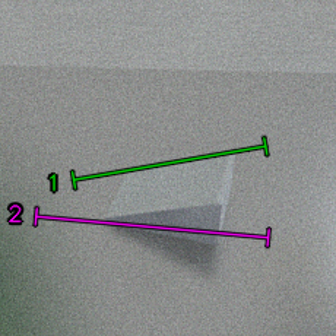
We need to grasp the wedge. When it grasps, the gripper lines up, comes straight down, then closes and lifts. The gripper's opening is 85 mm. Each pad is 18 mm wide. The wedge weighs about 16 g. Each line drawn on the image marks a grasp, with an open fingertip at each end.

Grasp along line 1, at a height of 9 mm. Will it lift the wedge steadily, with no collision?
No.
